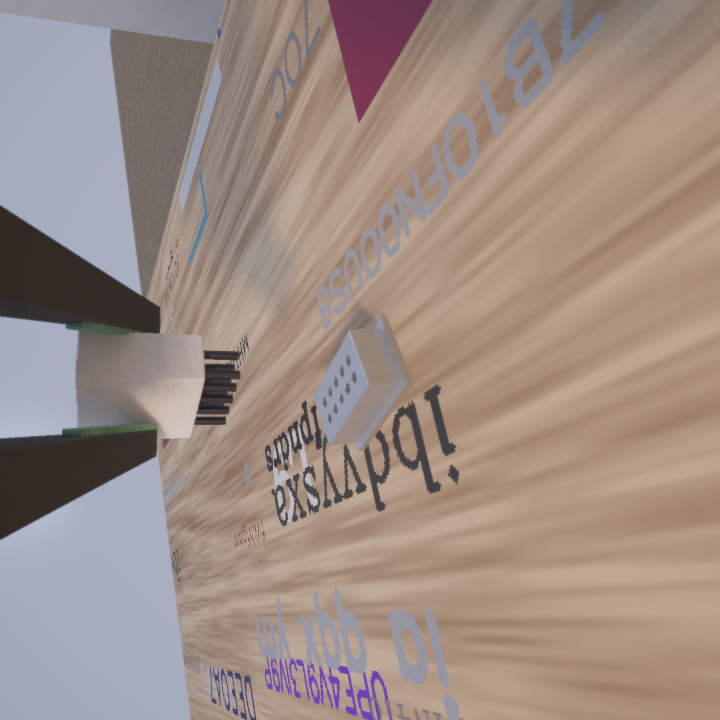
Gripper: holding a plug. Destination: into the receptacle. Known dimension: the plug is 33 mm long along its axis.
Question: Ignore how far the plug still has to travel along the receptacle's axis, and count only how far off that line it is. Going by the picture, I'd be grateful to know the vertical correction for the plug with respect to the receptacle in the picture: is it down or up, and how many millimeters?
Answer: Down, 3 mm
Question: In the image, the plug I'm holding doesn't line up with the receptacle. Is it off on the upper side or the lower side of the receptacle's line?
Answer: upper
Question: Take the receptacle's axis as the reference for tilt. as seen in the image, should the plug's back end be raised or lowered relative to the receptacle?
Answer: it should be lowered.
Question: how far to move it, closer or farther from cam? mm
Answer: farther, 4 mm
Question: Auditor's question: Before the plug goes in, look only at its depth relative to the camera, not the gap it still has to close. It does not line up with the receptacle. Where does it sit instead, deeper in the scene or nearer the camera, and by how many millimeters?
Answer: Nearer the camera, 4 mm
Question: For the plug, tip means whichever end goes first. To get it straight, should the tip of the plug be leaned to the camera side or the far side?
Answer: Lean it 5° to the far side.
